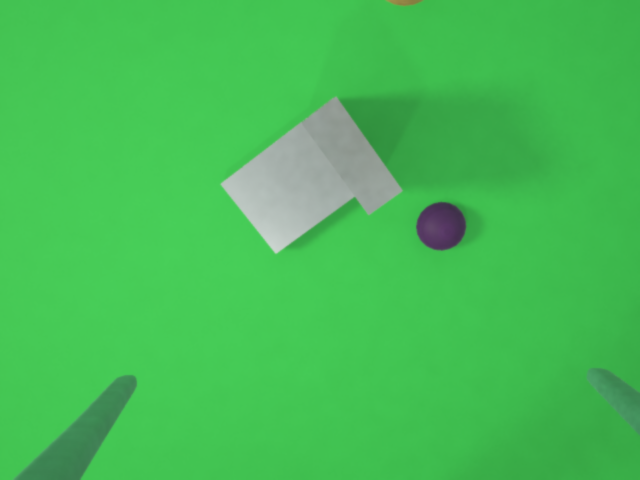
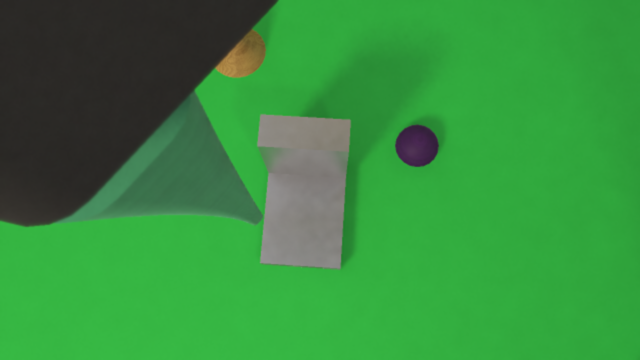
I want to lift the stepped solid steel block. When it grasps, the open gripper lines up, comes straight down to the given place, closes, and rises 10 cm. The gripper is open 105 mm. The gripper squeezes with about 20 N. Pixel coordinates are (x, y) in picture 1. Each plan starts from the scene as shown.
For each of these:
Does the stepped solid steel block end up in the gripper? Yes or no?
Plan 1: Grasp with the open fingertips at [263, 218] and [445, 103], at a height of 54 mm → Yes
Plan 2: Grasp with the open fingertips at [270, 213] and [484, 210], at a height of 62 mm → No
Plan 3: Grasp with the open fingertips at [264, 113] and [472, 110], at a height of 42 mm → No
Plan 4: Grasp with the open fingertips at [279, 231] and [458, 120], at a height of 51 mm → Yes
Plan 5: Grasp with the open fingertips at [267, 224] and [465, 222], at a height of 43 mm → No
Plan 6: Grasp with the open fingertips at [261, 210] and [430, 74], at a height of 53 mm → Yes
